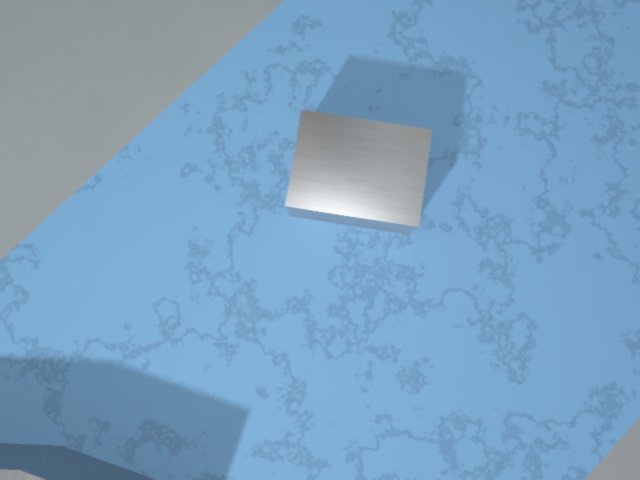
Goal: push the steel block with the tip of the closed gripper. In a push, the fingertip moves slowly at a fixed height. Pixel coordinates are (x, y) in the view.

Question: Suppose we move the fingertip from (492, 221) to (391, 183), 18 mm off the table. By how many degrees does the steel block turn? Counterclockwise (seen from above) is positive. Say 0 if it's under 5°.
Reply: 0
